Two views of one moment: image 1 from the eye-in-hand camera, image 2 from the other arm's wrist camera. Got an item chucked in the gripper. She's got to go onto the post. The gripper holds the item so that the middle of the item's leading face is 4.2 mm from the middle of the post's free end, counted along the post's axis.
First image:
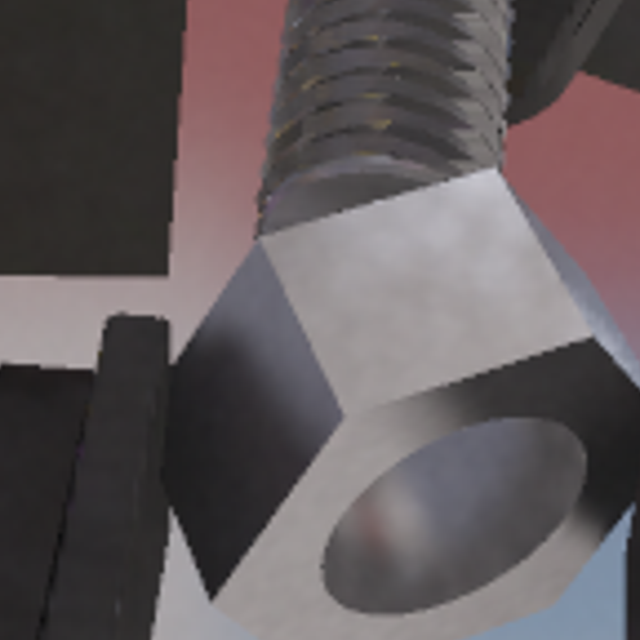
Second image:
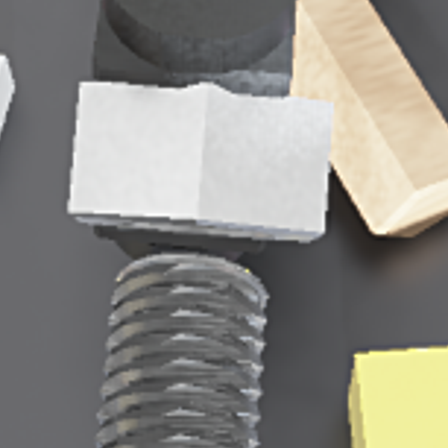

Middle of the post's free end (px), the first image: (375, 252)
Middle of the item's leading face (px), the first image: (366, 338)
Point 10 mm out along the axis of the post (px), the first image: (352, 465)
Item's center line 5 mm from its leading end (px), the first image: (417, 441)
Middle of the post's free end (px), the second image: (190, 287)
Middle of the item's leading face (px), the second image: (195, 229)
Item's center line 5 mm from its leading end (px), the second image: (201, 153)
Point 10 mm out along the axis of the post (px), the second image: (203, 154)
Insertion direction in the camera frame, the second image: [-0.08, 0.83, -0.55]
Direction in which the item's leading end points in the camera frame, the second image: [-0.08, 0.99, -0.11]
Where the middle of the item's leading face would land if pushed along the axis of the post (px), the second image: (190, 287)
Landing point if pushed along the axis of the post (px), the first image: (374, 252)
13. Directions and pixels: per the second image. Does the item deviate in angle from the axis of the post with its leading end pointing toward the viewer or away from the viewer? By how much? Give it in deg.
Away, 27°
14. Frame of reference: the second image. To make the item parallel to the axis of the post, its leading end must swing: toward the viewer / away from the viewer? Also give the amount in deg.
Toward, 27°
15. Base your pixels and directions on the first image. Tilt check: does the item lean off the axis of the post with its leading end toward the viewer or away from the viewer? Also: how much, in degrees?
0°
